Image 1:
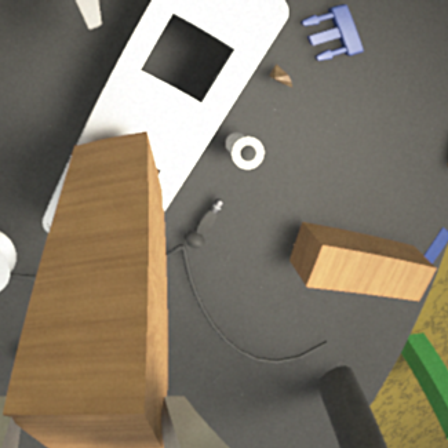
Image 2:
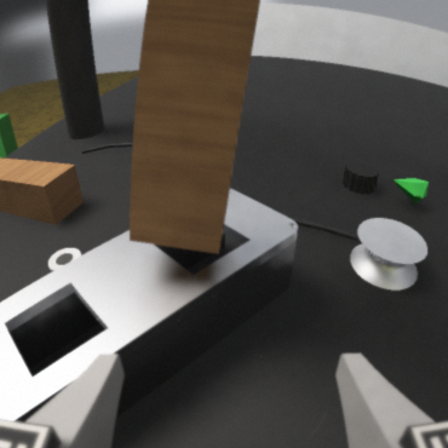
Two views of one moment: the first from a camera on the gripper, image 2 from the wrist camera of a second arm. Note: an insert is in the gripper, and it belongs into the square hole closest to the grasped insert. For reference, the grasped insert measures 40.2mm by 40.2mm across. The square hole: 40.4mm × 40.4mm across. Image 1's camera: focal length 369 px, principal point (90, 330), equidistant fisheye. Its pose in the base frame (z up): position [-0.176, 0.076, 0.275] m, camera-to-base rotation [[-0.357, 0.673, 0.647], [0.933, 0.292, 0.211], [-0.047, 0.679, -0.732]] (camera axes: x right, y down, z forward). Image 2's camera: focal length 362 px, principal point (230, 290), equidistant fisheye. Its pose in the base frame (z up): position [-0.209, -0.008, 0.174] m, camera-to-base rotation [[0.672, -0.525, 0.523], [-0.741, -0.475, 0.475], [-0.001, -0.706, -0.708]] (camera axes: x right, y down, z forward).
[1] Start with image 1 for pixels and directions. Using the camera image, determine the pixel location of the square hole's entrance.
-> (117, 182)
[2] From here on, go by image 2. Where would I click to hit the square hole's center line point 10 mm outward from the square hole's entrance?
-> (197, 224)
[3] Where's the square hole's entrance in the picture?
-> (198, 239)
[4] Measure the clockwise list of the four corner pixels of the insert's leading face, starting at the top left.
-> (151, 208), (225, 219), (218, 253), (129, 240)
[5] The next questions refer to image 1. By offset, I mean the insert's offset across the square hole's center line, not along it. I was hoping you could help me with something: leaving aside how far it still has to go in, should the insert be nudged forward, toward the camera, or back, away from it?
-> back
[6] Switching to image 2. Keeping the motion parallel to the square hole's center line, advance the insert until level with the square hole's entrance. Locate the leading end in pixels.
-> (184, 255)
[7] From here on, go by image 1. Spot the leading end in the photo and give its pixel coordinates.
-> (120, 168)
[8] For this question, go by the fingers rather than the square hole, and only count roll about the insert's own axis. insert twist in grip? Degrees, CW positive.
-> -18°
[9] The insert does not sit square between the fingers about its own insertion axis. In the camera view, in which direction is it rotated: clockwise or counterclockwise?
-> Counterclockwise
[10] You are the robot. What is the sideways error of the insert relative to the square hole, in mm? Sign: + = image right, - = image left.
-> +2.3 mm
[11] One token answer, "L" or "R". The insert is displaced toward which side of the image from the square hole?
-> R
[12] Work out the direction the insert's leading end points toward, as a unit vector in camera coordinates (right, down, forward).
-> [0.11, -0.83, 0.55]
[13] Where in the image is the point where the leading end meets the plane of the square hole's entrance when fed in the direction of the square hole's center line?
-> (119, 159)
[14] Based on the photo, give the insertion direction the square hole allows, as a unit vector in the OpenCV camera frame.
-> [0.05, -0.68, 0.73]
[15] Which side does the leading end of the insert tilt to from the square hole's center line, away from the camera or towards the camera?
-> Towards
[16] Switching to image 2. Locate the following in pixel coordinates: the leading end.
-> (181, 228)
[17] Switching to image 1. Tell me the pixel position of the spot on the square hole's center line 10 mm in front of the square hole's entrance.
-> (117, 188)
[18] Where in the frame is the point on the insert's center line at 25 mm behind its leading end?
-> (117, 192)
